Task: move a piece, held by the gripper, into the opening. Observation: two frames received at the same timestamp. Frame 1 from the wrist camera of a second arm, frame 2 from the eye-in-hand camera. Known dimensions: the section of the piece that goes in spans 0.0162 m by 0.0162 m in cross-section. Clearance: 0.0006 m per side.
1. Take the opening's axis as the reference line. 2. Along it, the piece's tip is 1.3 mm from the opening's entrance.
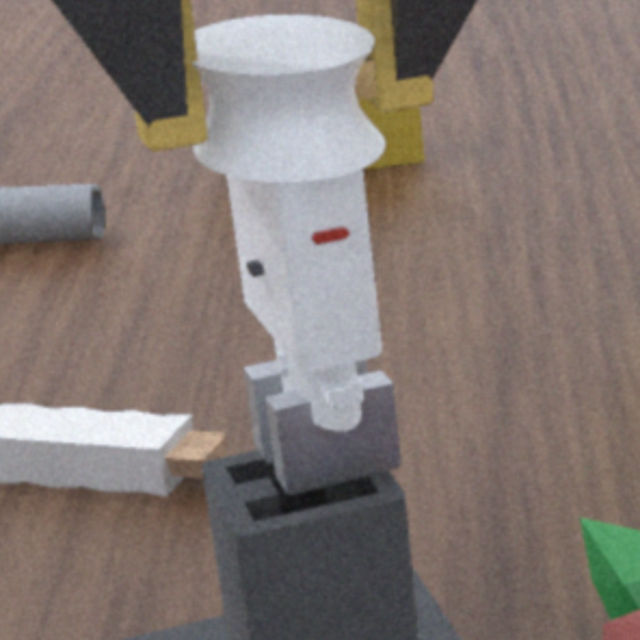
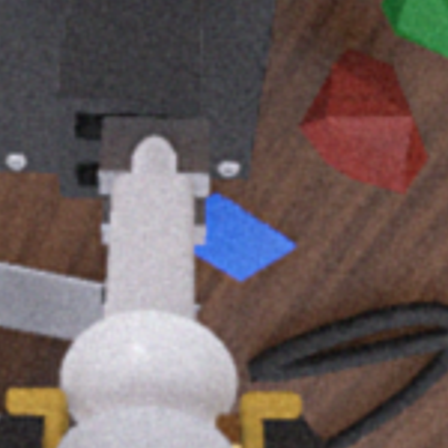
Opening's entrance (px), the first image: (301, 479)
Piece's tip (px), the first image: (327, 459)
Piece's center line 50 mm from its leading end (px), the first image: (282, 103)
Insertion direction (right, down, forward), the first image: [0.08, 0.90, 0.42]
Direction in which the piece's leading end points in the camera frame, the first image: [0.09, 0.91, 0.41]
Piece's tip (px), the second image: (155, 152)
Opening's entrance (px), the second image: (128, 152)
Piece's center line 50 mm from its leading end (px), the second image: (147, 424)
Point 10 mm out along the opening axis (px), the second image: (126, 197)
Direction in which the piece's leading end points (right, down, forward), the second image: [0.04, -0.82, 0.57]
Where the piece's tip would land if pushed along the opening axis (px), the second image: (155, 146)
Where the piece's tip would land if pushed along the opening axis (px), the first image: (328, 468)
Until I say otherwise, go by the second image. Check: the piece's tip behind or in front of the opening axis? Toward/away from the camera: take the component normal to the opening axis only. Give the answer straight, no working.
In front
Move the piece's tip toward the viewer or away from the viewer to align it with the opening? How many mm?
Away, 2 mm
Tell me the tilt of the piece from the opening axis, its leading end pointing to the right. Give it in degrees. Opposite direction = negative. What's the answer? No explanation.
0
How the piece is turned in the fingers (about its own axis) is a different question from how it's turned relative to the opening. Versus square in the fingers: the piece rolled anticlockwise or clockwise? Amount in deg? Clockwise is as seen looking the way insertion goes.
0°
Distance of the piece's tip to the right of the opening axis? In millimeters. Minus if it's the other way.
4
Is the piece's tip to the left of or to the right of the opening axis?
Right
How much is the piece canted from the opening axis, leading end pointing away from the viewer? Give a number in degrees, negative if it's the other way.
1
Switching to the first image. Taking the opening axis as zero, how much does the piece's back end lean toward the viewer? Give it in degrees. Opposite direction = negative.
-1
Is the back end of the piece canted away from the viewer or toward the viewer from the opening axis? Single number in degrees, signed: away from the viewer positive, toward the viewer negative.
1
